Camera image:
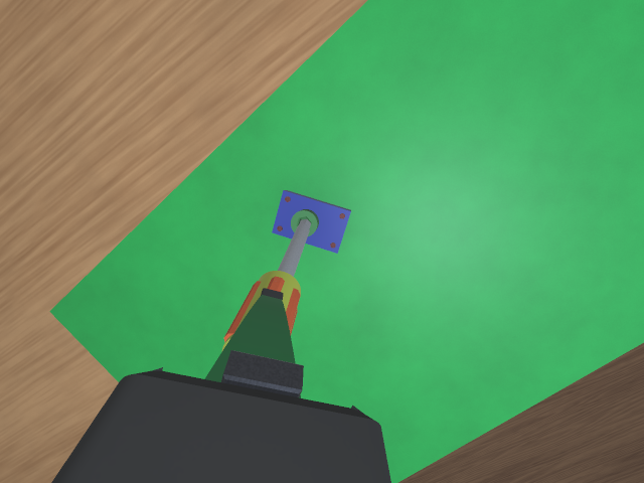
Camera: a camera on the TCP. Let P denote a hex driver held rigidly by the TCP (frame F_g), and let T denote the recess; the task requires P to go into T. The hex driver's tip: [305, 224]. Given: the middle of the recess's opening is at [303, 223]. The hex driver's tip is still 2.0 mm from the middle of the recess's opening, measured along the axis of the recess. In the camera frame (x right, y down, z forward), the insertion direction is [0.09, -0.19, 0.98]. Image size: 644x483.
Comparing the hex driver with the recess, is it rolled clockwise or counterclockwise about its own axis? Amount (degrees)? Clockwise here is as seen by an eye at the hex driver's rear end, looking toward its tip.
Clockwise, 3°
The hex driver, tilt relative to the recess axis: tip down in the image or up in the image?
Up
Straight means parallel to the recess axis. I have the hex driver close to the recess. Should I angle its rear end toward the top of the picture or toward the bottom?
Top
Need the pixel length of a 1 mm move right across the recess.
1.3
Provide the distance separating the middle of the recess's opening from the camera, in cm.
22.8 cm
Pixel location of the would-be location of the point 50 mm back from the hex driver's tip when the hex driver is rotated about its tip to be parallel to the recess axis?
[292, 235]
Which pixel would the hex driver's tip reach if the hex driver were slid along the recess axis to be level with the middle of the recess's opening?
[305, 224]
